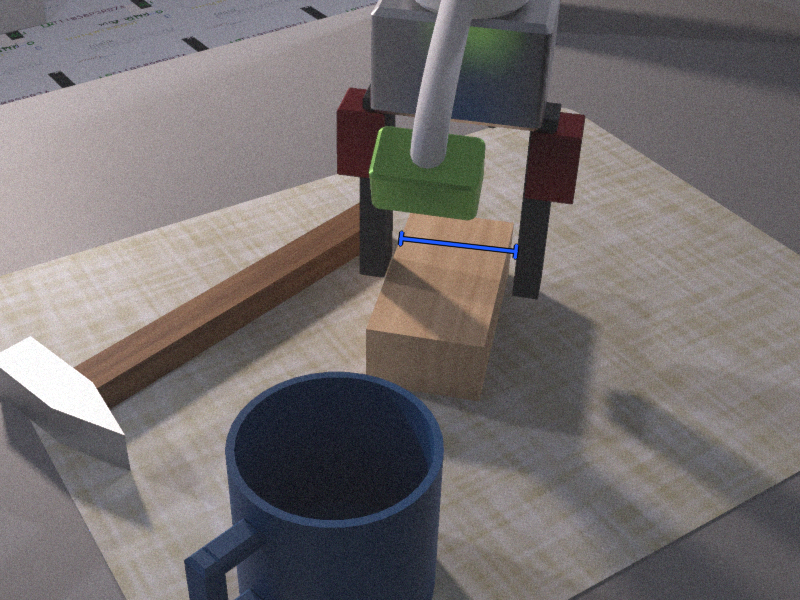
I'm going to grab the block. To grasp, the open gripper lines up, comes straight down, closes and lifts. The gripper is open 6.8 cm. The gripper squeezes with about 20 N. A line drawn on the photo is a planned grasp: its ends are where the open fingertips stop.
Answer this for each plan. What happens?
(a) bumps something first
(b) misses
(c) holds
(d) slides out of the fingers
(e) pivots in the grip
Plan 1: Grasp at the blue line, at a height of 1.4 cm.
c
